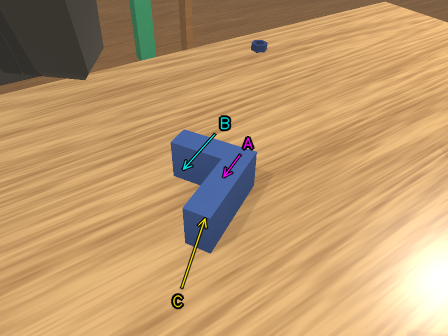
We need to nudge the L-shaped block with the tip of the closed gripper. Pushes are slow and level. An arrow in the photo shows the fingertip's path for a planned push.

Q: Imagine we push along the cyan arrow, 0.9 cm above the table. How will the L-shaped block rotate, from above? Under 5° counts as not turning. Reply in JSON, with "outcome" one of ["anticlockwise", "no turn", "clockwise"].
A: {"outcome": "anticlockwise"}
